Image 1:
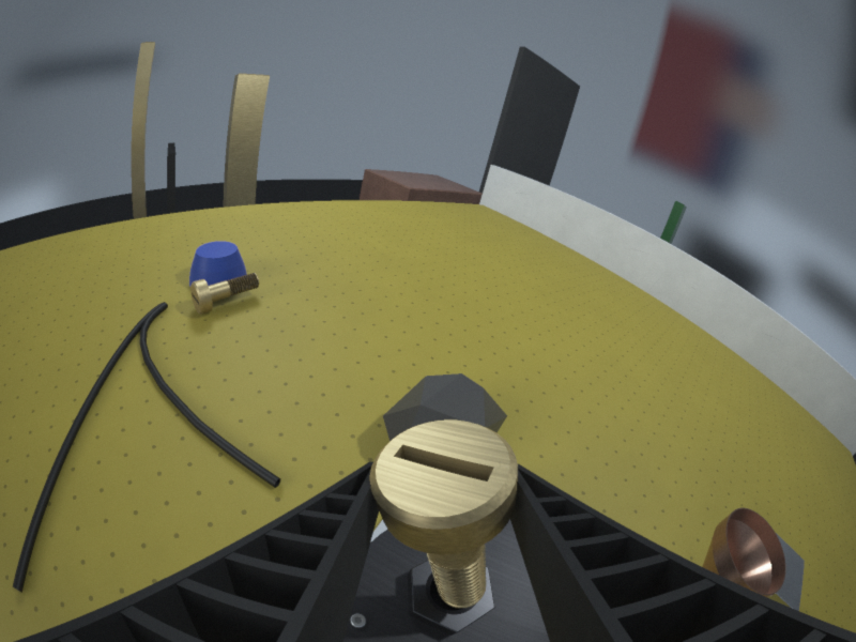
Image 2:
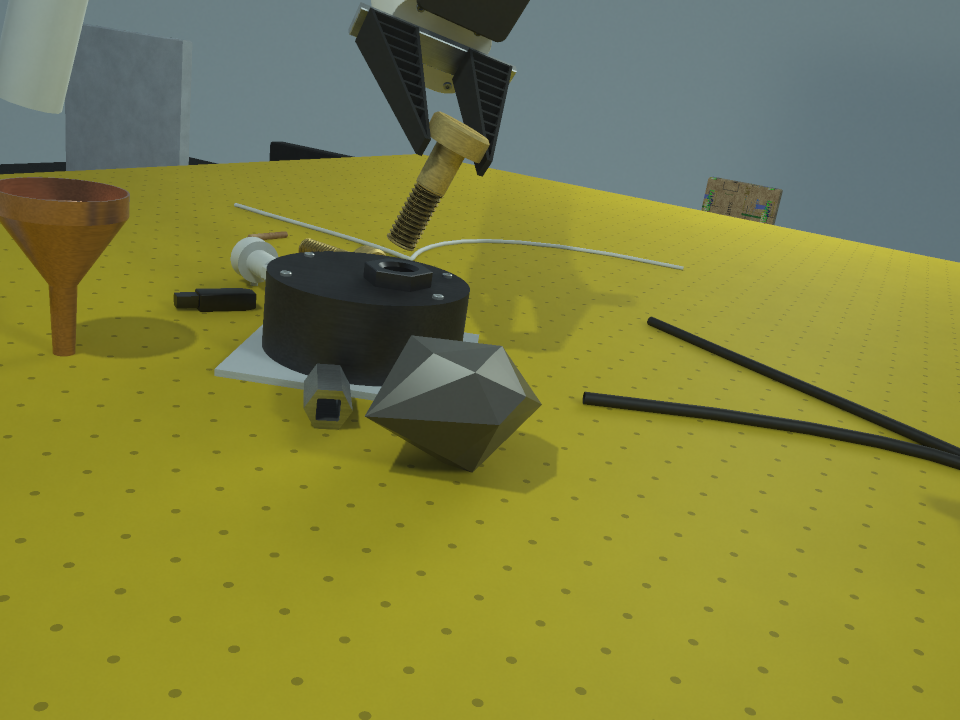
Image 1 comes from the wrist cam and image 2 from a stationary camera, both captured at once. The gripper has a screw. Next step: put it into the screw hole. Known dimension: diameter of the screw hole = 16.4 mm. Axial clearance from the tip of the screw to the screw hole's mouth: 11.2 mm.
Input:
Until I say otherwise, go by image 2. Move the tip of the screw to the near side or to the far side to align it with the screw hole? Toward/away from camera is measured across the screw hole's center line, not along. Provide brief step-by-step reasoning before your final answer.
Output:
Image 2: leading end at (399, 243), screw hole at (398, 266)
Image 1: leading end at (462, 588), screw hole at (453, 589)
Let g be the gap along the axis, d the offset away from image 2's camera, and s the offset to the right in image 2
s ≈ -0.7 mm
In image 2 it looks 11.5 mm out along the axis: 0.97 g + 0.23 d = 11.5
In image 1 it looks 2.4 mm out along the axis: 0.37 g - 0.83 d - 0.43 s = 2.4
Solving: g = 11.3 mm, d = 2.5 mm
Answer: near side
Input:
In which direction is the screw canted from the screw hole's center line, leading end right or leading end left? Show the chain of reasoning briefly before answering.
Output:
Leading end at (399, 243)
50 mm back along its center line: (448, 154)
If it were straight, that would be at (411, 141)
The difference has a component of 38.0 px right
At about 2.08 px/mm, that's 38.0 / 2.08 = 18.3 mm
Its back end leans asin(18.3 / 50) = 21° that way, so its leading end points left
Answer: left
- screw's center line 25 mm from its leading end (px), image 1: (456, 555)
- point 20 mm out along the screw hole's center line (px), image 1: (470, 574)
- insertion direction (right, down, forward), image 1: [-0.23, 0.82, 0.52]
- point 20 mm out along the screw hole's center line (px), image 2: (403, 227)
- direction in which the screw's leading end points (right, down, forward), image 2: [-0.49, 0.82, 0.28]
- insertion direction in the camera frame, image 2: [-0.14, 0.94, 0.32]
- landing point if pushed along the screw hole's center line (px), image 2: (397, 265)
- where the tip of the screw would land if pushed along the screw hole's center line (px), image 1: (453, 595)
